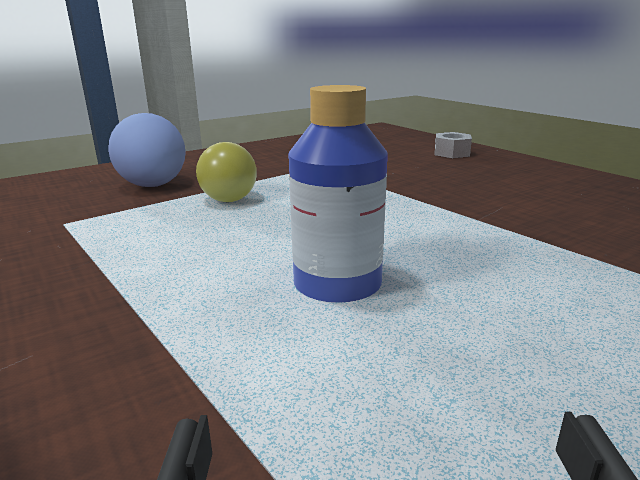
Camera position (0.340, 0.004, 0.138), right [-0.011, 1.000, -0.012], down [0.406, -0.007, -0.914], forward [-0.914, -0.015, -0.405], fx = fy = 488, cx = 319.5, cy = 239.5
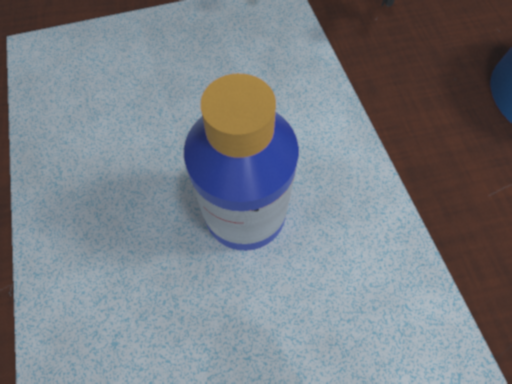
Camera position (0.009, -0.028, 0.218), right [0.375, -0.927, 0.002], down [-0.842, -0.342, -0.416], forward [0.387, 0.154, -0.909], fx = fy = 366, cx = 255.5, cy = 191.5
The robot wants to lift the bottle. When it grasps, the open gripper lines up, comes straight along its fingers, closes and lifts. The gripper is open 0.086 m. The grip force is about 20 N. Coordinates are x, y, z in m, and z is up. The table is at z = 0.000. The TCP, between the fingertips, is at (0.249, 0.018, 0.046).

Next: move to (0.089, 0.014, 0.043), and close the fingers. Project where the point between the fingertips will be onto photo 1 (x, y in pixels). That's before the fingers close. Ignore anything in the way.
(345, 212)

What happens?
It's held firmly, and lifts cleanly.

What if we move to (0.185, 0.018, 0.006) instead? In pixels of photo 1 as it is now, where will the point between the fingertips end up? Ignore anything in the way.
(362, 384)

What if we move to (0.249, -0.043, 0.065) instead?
(125, 370)

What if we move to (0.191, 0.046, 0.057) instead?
(450, 279)

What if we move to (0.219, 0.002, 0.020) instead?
(322, 421)

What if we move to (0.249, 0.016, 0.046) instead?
(378, 432)
